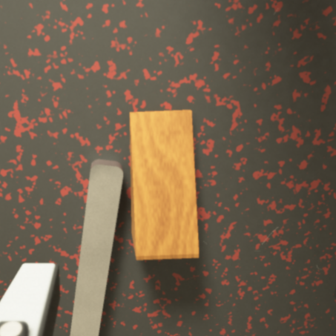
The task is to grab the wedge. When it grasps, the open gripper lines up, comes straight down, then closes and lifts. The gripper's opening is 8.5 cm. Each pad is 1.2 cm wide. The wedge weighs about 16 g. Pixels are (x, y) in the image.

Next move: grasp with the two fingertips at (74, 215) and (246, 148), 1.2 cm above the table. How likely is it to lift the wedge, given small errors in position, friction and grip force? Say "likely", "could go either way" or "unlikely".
could go either way
